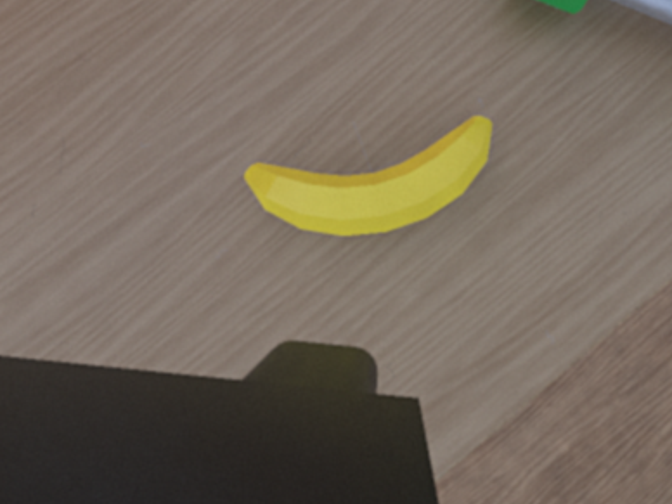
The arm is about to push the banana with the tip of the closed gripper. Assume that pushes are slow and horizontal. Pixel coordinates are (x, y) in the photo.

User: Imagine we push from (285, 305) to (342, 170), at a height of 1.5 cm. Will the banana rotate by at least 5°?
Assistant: Yes.
